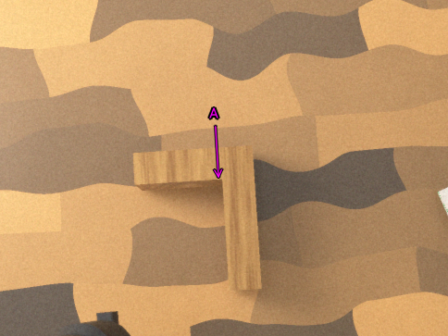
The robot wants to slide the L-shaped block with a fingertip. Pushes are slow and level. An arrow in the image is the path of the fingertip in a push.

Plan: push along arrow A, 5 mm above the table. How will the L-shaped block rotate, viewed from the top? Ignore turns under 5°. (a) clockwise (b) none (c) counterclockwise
b

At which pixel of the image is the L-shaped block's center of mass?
(218, 200)

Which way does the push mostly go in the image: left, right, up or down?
down
